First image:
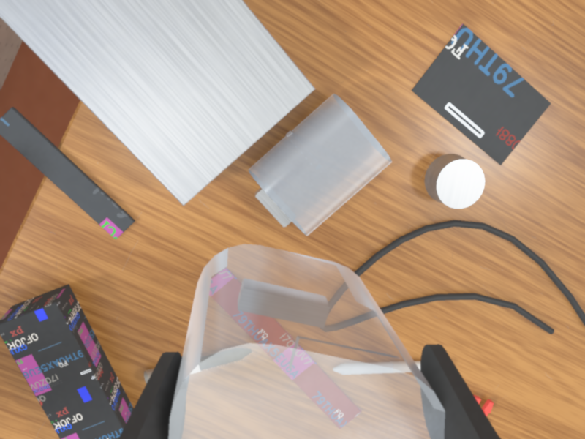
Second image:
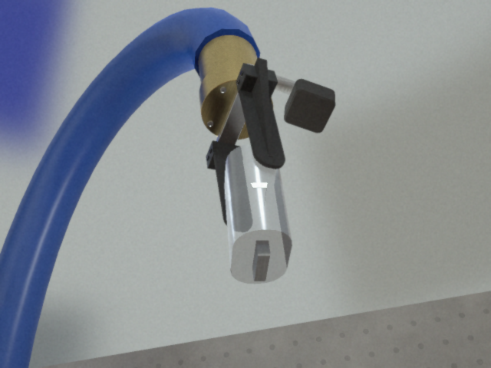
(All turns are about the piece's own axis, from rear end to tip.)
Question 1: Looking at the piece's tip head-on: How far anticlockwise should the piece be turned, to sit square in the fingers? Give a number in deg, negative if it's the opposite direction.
-16.6

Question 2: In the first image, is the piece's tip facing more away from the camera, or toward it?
Away

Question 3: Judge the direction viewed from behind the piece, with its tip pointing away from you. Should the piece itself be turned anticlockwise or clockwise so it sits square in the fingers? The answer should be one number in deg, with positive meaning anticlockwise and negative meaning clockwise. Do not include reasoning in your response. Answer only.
16.6
